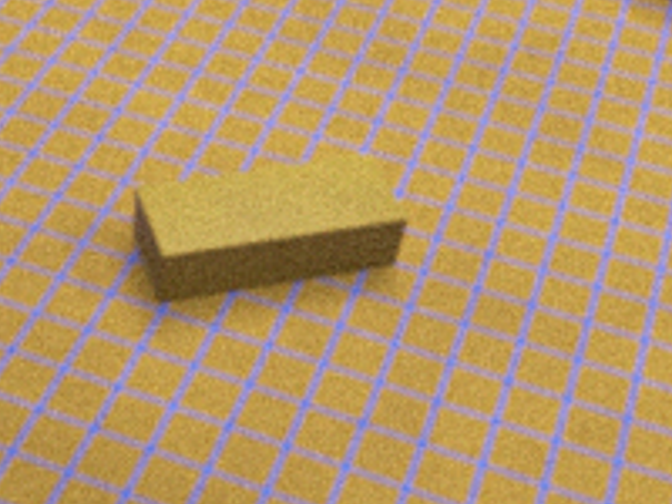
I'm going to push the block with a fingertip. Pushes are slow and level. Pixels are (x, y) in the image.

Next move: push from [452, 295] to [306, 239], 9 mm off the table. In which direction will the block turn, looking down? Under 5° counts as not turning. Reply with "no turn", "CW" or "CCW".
CCW
